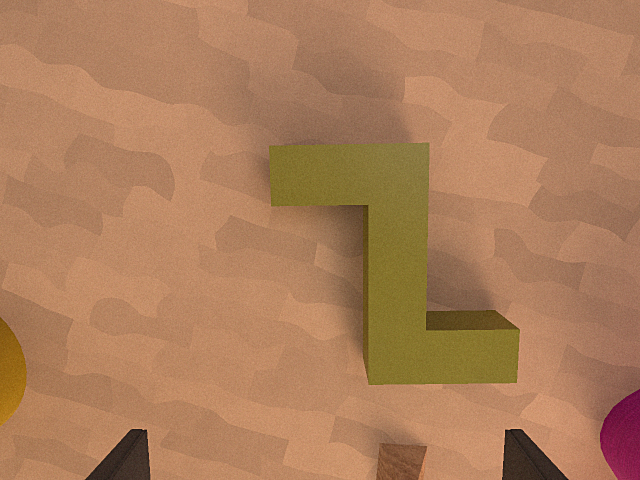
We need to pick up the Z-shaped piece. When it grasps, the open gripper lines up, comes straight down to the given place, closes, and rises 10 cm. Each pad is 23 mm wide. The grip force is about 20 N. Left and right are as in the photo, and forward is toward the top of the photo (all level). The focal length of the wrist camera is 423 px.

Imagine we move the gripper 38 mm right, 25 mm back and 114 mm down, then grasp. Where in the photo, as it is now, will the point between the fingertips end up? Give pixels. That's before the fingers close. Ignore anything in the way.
(394, 369)

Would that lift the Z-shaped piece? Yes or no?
No

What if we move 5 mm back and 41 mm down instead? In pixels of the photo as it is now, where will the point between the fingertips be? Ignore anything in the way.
(325, 405)

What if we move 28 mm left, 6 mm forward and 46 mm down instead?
(252, 371)

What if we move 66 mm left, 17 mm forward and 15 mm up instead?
(54, 441)

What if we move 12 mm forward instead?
(325, 426)

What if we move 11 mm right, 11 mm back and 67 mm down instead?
(349, 387)

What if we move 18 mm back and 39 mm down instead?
(325, 440)
